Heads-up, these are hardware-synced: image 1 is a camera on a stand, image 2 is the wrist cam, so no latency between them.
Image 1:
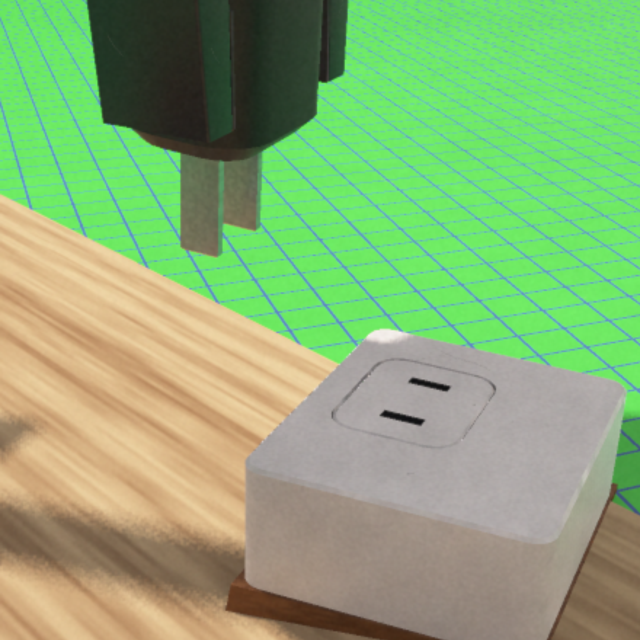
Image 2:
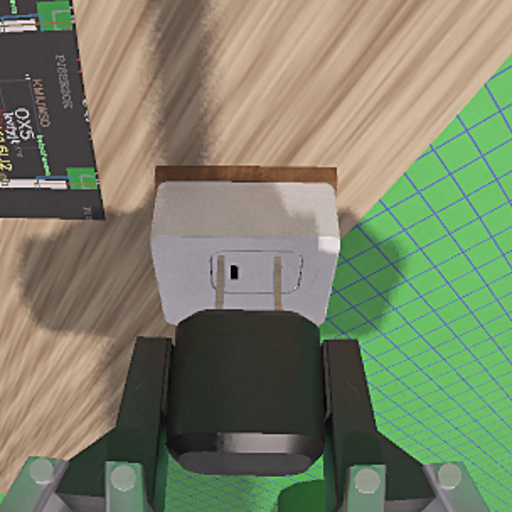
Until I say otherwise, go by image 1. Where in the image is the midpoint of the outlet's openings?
(416, 400)
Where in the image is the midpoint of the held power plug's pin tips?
(221, 239)
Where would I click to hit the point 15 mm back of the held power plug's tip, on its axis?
(222, 147)
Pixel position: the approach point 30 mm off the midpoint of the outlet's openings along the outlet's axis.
(429, 226)
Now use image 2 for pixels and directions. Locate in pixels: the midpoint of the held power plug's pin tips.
(249, 262)
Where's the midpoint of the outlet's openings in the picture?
(256, 273)
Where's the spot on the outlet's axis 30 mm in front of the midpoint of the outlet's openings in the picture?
(255, 363)
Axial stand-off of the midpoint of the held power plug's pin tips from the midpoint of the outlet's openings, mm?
21.6 mm
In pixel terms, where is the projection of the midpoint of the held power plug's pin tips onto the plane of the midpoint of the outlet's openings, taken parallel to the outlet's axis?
(249, 194)
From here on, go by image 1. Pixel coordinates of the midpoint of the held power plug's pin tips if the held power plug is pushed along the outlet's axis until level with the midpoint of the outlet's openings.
(223, 361)
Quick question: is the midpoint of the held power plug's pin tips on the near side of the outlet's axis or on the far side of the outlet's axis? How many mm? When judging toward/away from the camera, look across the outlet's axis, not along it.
Far side, 11.4 mm
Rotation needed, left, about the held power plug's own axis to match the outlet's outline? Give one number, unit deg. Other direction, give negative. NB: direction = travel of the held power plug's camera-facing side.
0
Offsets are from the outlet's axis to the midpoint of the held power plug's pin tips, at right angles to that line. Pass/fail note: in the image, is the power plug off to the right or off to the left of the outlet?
Off to the left
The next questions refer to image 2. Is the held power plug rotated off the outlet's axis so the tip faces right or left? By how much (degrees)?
0°
